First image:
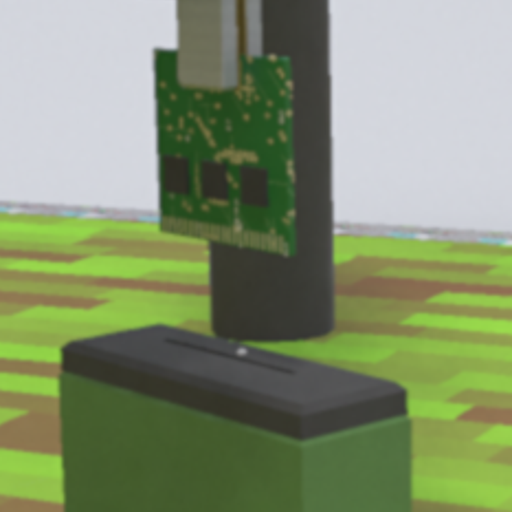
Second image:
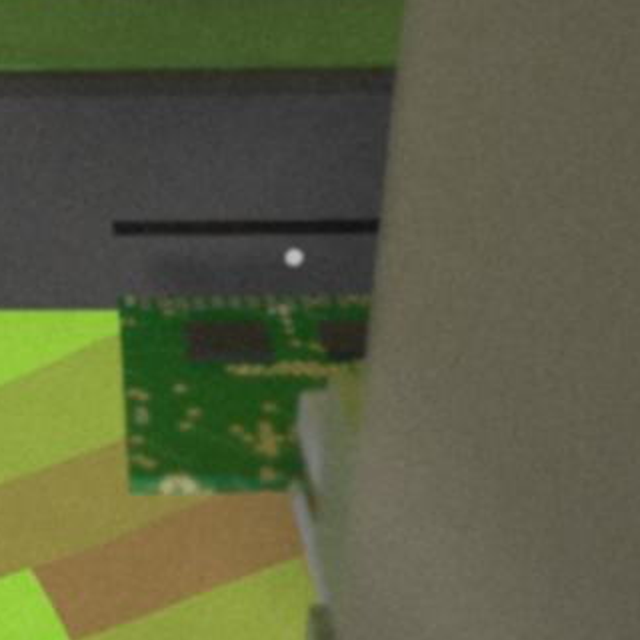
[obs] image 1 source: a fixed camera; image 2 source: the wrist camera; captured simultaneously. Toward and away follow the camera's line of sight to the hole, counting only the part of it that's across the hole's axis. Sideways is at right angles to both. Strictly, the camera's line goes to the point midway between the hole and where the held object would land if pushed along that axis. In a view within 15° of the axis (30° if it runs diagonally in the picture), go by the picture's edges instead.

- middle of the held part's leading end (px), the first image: (225, 243)
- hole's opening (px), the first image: (228, 355)
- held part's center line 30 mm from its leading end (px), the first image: (220, 110)
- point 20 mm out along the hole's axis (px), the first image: (226, 269)
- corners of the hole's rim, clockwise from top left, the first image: (162, 340), (169, 338), (298, 372), (292, 373)
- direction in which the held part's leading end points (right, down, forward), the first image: [0.03, 0.98, 0.20]
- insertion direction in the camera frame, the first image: [0.02, 0.98, 0.20]
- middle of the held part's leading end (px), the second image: (326, 300)
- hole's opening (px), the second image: (295, 227)
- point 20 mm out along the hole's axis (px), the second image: (318, 281)
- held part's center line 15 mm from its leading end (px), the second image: (349, 353)
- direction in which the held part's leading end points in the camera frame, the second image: [0.00, -0.51, 0.86]
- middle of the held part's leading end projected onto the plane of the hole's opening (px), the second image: (295, 227)
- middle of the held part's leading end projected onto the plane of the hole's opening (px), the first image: (228, 355)
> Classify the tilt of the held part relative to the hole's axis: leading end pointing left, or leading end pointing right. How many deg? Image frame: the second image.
0°
